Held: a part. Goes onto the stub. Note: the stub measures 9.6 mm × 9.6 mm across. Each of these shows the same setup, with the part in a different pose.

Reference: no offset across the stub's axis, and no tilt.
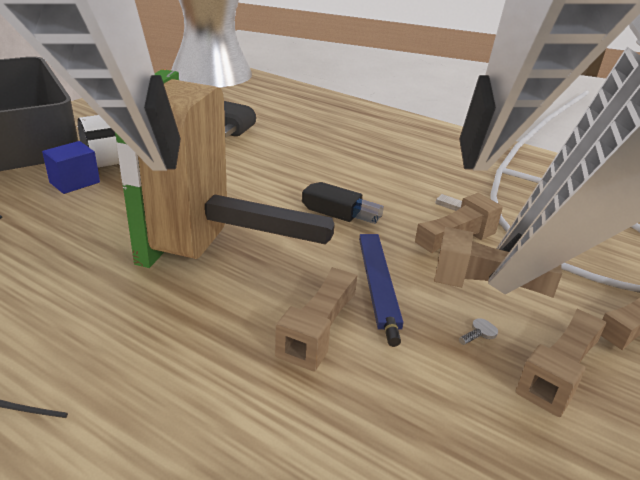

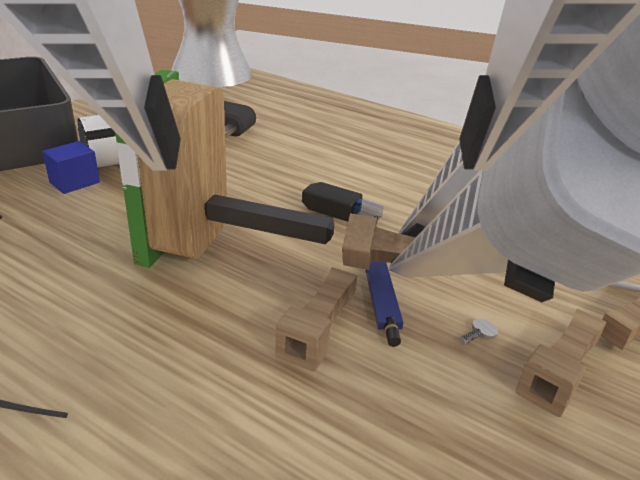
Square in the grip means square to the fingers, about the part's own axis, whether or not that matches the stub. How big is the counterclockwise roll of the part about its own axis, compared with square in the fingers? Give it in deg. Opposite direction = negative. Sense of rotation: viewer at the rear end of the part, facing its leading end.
0

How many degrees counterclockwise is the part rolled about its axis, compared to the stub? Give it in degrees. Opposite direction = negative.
29

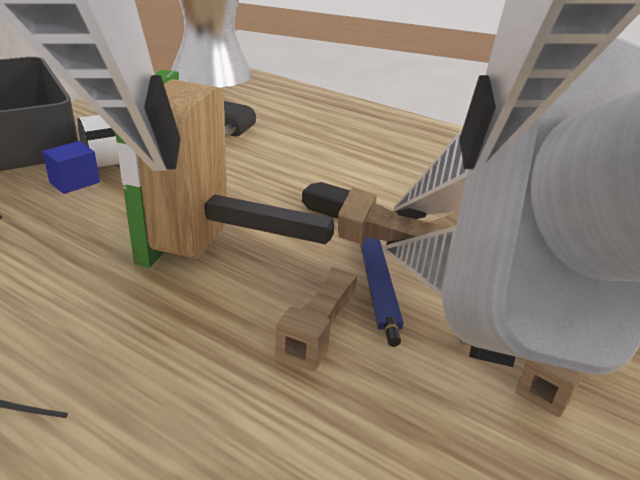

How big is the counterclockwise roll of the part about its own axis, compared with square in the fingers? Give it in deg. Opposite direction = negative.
-27

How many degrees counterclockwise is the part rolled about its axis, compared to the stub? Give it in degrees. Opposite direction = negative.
22

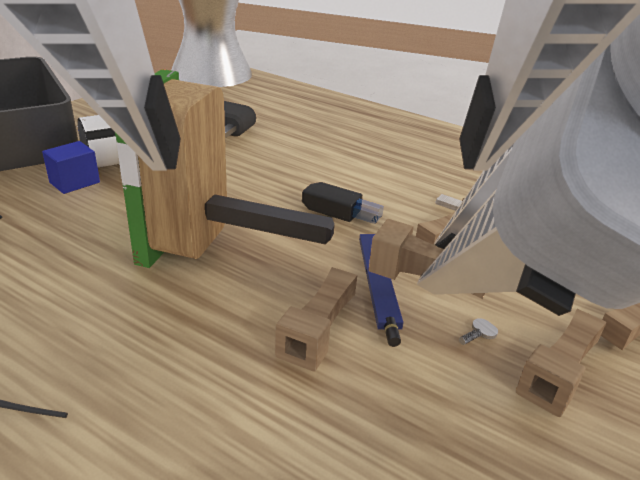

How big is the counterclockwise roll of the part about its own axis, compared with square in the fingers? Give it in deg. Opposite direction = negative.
-25

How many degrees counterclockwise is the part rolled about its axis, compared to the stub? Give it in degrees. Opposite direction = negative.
1

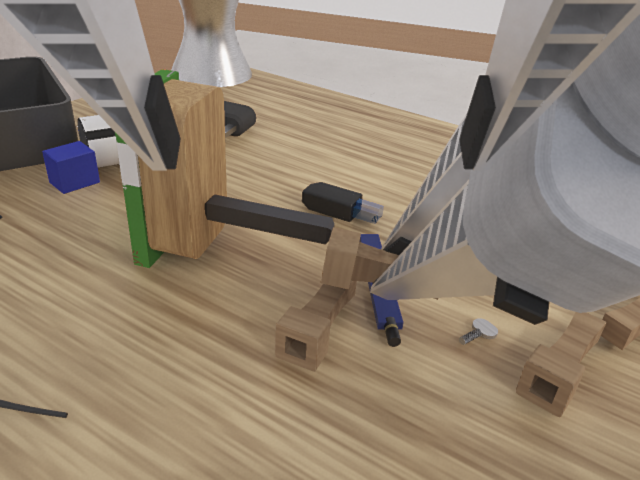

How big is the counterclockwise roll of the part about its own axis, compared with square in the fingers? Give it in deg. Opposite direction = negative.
-31

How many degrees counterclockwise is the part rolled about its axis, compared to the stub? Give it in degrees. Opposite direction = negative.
-3

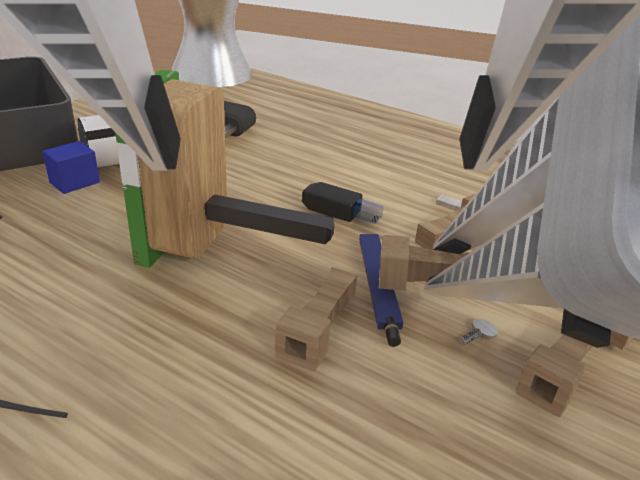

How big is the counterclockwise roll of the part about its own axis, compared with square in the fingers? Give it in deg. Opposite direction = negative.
-31

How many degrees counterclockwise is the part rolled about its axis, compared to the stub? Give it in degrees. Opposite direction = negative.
1

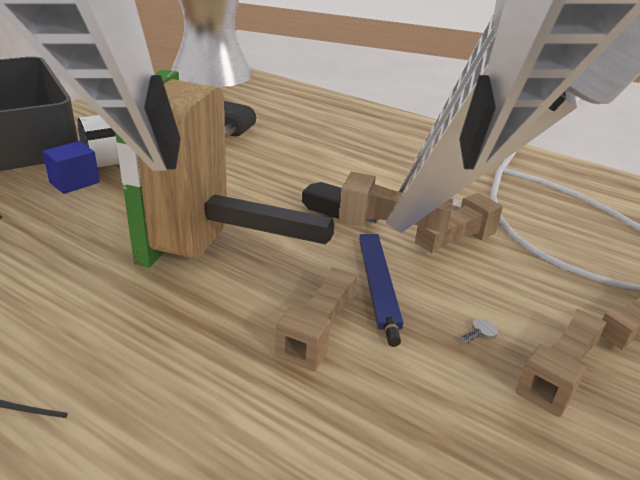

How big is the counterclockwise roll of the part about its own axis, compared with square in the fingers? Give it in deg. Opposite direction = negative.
-6

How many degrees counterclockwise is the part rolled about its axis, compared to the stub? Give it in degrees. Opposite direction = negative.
0

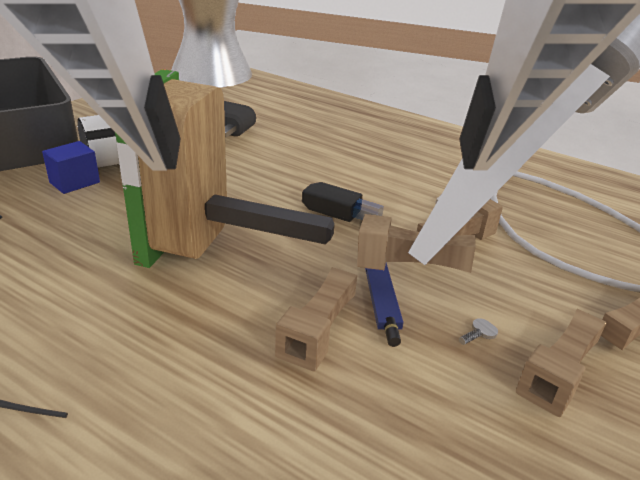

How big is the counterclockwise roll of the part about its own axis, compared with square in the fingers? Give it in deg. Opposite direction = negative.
28

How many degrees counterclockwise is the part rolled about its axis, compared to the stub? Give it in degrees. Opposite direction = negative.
-5
